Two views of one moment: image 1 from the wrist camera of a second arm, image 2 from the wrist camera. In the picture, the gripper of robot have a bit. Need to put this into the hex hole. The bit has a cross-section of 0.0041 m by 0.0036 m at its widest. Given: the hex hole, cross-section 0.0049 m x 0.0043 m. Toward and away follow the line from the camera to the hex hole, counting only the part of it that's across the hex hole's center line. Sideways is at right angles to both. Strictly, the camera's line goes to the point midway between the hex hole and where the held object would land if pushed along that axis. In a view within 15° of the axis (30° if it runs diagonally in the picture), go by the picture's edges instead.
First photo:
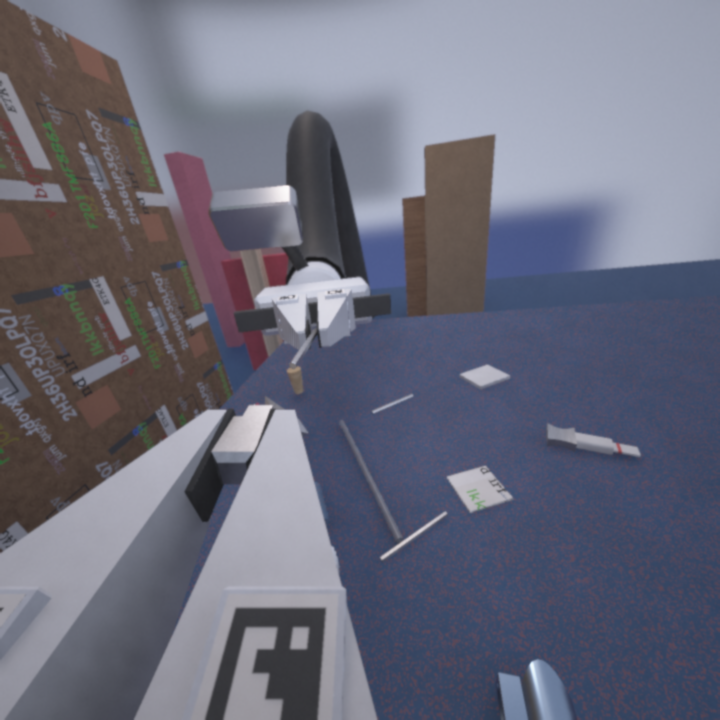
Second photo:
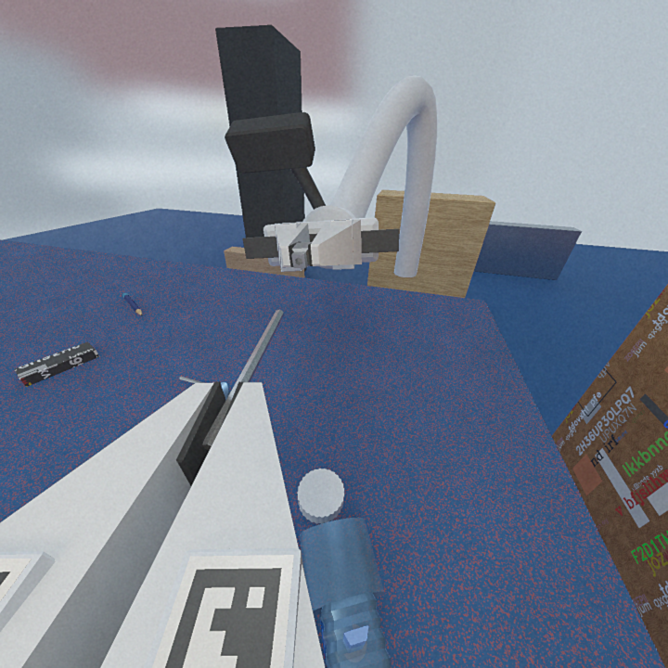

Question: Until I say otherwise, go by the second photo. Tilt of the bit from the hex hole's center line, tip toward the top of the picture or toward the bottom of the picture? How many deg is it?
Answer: up, 4.9°
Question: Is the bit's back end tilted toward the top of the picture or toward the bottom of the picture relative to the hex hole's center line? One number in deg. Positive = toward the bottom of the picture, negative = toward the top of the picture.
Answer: 4.9
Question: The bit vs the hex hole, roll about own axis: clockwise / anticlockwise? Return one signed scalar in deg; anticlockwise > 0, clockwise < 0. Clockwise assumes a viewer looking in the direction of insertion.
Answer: -13.3
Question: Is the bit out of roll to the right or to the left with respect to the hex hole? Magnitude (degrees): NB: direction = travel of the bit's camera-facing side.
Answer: right, 13.3°
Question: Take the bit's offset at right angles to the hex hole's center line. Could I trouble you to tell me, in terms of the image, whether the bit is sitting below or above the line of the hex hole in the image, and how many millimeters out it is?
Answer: Below, 7.3 mm
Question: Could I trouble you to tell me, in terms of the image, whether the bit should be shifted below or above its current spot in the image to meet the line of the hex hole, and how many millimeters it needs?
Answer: Above, 7.3 mm
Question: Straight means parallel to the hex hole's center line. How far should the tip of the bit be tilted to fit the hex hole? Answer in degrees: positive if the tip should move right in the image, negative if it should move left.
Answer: -1.5°
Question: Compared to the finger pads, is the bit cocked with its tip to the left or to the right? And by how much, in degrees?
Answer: right, 8.6°
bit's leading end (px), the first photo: (292, 365)
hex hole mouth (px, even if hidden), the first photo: (262, 416)
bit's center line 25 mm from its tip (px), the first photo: (303, 349)
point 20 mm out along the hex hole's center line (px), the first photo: (278, 385)
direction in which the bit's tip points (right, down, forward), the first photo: [-0.03, 0.35, -0.93]
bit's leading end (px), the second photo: (280, 312)
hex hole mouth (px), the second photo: (298, 261)
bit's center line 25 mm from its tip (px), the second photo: (261, 348)
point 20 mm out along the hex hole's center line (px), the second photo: (290, 273)
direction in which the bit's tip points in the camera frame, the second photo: [0.14, -0.61, 0.78]
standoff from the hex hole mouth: 51.5 mm
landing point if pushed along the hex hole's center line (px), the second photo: (302, 273)
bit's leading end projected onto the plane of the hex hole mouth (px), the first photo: (261, 434)
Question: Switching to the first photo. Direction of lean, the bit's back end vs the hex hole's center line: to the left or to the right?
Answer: right
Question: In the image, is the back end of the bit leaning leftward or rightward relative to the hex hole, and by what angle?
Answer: Rightward, 3.9°
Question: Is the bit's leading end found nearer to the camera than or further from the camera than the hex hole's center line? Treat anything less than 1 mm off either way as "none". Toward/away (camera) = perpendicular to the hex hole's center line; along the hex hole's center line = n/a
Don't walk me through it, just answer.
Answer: further
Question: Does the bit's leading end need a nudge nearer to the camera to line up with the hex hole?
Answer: yes
